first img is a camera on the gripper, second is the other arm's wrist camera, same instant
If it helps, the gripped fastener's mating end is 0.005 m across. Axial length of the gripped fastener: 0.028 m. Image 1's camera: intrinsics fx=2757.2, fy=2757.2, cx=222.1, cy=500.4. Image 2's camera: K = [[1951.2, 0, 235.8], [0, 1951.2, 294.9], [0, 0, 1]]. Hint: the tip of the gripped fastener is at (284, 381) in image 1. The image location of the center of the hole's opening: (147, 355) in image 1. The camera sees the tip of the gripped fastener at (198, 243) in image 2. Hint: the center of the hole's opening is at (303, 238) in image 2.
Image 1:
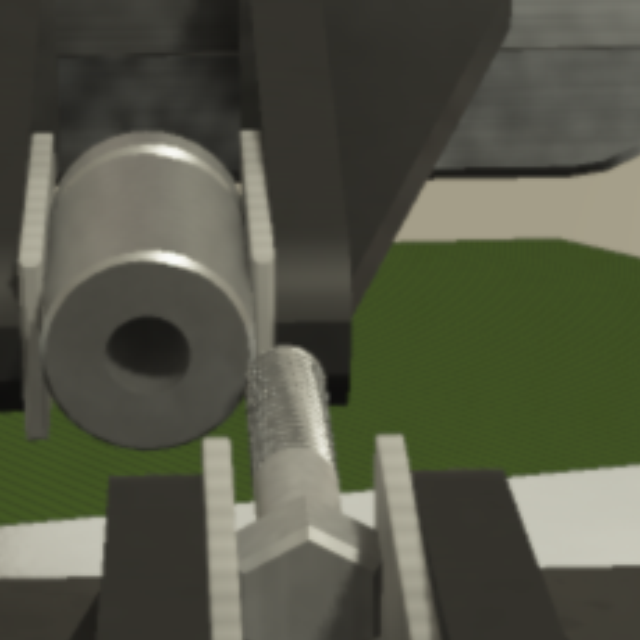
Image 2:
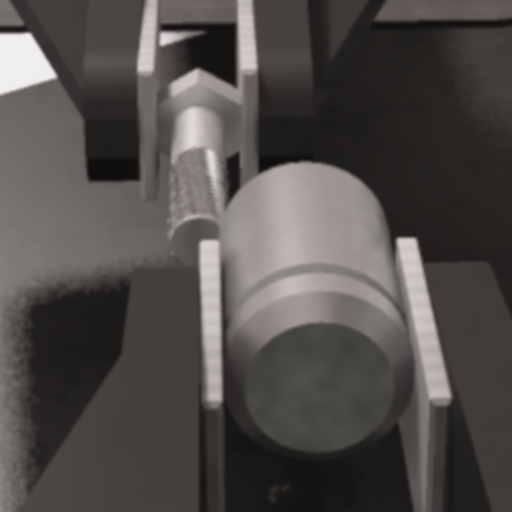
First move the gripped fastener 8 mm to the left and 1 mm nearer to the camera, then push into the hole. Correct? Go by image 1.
Yes. It's already straight, so go ahead.

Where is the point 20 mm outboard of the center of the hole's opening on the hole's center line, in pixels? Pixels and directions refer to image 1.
(147, 501)

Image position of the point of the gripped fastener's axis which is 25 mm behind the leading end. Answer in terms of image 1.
(305, 573)

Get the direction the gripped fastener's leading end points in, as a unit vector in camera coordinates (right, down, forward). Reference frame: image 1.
[-0.02, -0.45, 0.89]

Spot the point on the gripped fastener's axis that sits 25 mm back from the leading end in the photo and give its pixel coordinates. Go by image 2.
(198, 125)

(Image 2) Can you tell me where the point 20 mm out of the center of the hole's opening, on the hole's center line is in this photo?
(292, 141)

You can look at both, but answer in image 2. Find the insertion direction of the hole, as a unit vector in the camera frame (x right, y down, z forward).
[0.02, 0.46, -0.89]

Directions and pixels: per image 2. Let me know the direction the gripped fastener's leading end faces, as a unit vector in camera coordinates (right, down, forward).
[0.02, 0.46, -0.89]

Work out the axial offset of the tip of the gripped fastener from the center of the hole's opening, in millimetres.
2 mm

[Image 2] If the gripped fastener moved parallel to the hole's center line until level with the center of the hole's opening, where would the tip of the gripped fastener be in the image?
(198, 252)

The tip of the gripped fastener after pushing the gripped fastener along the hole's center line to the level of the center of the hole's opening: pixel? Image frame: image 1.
(282, 369)

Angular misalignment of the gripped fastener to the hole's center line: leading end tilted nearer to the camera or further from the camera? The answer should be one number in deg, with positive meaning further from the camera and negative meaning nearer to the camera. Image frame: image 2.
0
